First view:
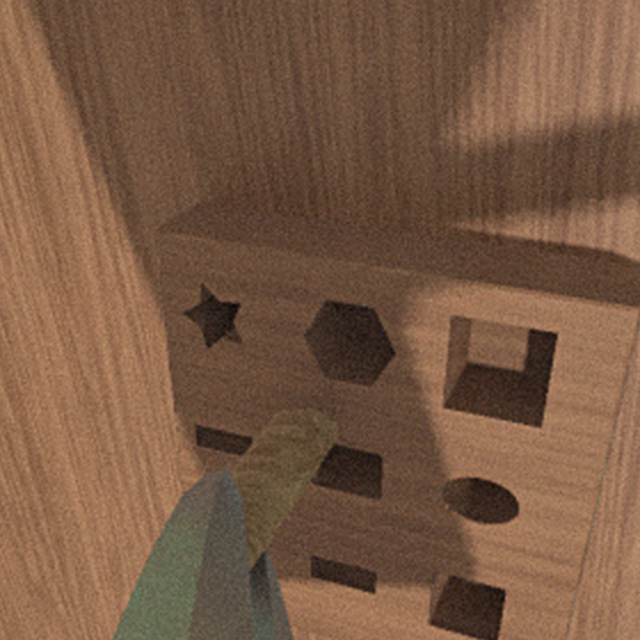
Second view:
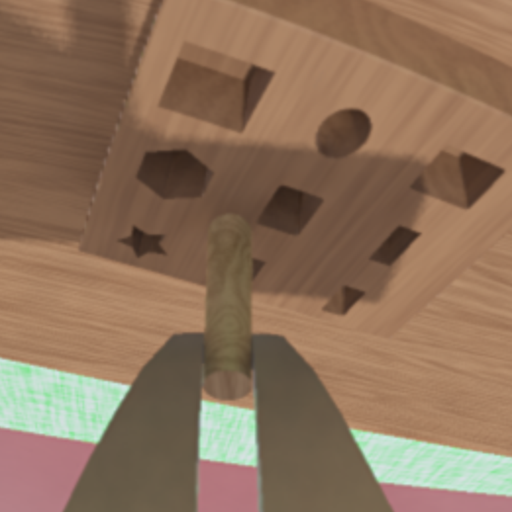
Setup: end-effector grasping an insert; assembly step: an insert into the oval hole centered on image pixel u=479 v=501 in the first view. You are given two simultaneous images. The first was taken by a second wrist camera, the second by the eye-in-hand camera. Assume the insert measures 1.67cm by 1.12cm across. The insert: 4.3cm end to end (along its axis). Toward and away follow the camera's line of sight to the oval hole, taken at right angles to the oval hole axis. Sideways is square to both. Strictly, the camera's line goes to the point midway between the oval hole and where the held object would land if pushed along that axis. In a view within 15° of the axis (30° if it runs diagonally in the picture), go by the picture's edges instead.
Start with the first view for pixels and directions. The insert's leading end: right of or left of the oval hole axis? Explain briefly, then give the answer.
Leading end at (303, 429), oval hole at (479, 501)
Gap along the axis ≈ 7.1 mm
Pushed straight in, it lands at (316, 414)
Its miss has a component of 184.7 px left
Scale that way ≈ 4.59 px/mm
Offset = 184.7 / 4.59 = 40.2 mm
Final answer: left

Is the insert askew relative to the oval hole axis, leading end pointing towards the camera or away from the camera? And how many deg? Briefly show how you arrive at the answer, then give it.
Leading end at (303, 429)
20 mm back along its center line: (263, 486)
If it were straight, that would be at (263, 478)
The difference has a component of 7.1 px away from the camera
At about 3.72 px/mm, that's 7.1 / 3.72 = 1.9 mm
Its rear end leans asin(1.9 / 20) = 5° that way, so its leading end points towards the camera
Final answer: 5° towards

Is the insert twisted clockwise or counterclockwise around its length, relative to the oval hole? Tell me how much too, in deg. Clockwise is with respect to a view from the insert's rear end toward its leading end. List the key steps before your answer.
Across its leading end, its midline runs from (294, 407) to (312, 450)
Matched to the oval hole, that would run from (302, 408) to (304, 450)
So it's rolled about 18° counterclockwise
Final answer: 18° counterclockwise
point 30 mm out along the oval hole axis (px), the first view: (439, 585)
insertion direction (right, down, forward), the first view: [0.39, -0.56, 0.73]
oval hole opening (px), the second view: (343, 134)
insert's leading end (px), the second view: (229, 233)
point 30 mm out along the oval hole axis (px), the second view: (339, 236)
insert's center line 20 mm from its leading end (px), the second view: (228, 300)
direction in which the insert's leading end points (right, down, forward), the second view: [-0.03, -0.89, 0.46]
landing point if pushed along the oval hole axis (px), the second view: (232, 212)

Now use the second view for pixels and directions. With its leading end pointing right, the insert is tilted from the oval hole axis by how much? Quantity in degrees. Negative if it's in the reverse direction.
-6

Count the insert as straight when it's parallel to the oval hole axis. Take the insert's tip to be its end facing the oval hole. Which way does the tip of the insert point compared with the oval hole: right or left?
Left

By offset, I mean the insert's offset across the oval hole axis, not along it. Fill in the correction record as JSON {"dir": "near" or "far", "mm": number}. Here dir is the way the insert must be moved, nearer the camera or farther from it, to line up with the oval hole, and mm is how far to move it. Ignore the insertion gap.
{"dir": "near", "mm": 31.9}
